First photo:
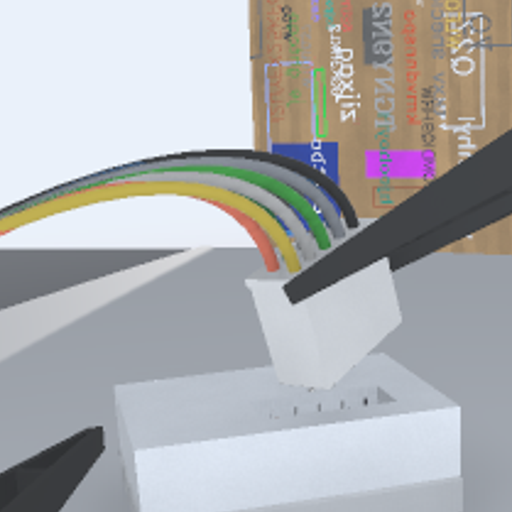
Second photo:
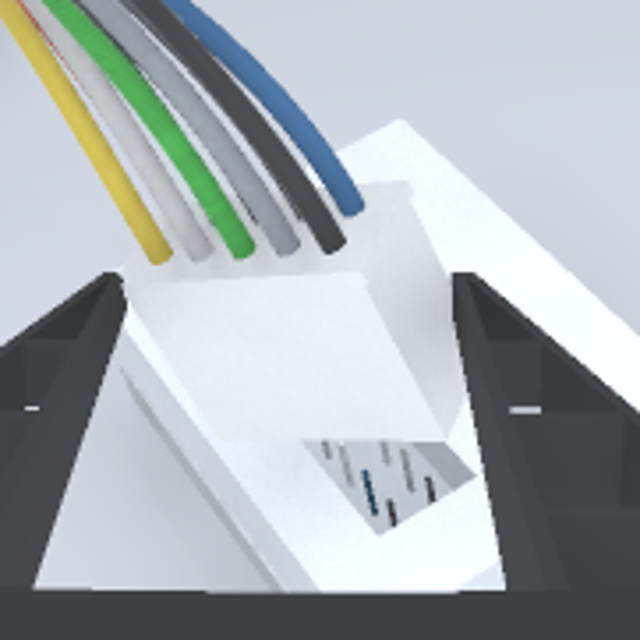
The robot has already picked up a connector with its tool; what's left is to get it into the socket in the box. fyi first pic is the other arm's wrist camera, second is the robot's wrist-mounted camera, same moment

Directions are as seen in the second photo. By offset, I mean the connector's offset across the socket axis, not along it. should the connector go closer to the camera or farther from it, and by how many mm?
farther from the camera, 5.5 mm
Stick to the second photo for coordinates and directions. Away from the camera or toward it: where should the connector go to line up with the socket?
Away from it
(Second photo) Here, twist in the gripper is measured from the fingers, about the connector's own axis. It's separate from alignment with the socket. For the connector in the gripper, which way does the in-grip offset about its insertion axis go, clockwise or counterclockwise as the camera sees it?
clockwise
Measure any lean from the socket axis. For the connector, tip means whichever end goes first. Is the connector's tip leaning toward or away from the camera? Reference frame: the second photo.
It's leaning toward the camera.
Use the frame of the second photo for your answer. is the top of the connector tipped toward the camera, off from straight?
no
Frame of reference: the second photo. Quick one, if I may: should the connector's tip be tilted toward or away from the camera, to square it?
Away
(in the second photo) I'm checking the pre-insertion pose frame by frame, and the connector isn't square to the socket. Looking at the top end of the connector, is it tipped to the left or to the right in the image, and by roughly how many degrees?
To the left, about 12.7°
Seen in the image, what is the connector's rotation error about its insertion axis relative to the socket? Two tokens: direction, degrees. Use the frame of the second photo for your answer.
anticlockwise 37.9
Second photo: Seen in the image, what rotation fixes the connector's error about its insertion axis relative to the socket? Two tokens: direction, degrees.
clockwise 37.9
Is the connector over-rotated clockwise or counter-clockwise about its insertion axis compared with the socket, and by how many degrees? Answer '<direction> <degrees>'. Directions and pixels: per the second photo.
counter-clockwise 37.9
